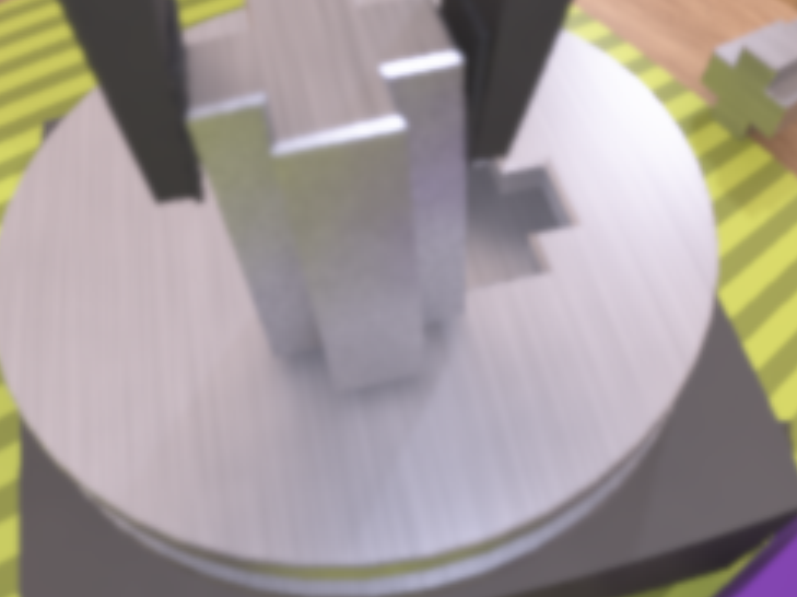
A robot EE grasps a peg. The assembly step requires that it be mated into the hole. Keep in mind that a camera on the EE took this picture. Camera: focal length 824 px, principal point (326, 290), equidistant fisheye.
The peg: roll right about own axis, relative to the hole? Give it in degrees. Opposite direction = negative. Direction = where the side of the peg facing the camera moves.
0
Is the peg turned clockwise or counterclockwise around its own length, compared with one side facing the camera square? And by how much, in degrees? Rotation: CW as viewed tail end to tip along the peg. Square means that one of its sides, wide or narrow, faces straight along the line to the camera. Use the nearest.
3° counterclockwise
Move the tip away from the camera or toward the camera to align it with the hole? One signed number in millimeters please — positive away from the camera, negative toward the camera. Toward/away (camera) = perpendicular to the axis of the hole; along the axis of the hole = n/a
19.7
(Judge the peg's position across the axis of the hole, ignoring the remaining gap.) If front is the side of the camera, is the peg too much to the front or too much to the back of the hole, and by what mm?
Too much to the front, 19.7 mm.
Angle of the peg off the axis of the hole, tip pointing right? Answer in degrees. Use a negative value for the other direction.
1
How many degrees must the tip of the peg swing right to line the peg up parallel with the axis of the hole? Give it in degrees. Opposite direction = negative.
-1
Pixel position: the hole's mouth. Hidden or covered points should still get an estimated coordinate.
(473, 206)
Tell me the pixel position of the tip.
(362, 302)
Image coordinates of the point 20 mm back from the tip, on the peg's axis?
(345, 213)
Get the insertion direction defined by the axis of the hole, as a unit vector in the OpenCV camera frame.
[0.12, 0.58, 0.80]
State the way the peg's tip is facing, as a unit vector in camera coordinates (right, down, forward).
[0.14, 0.58, 0.80]
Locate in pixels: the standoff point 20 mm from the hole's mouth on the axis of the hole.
(476, 115)
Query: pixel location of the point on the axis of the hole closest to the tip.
(474, 198)
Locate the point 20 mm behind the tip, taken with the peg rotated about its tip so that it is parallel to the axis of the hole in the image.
(349, 213)
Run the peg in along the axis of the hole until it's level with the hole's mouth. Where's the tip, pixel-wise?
(363, 310)
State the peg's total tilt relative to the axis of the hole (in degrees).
1
